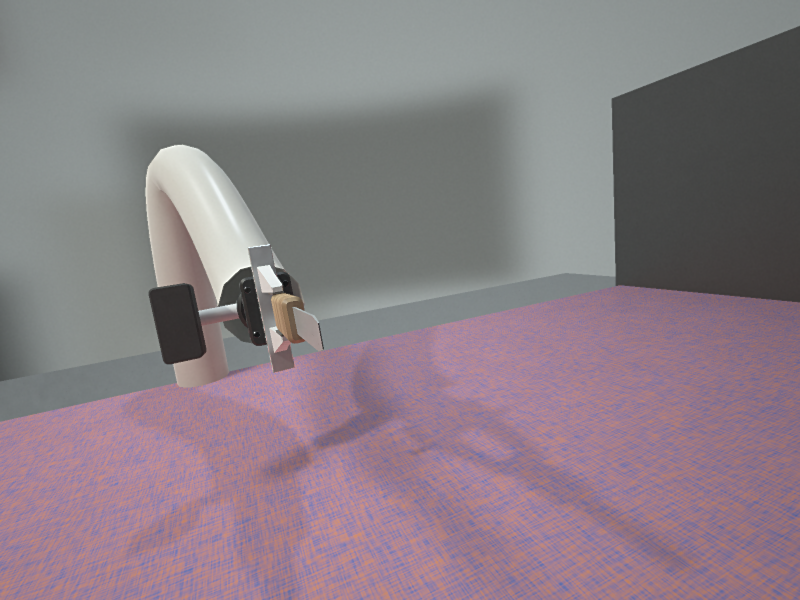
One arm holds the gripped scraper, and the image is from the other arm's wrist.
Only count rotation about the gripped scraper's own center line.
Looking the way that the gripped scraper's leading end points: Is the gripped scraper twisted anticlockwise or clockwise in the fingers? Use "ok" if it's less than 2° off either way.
ok

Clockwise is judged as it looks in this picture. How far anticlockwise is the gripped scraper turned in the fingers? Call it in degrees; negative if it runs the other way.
0
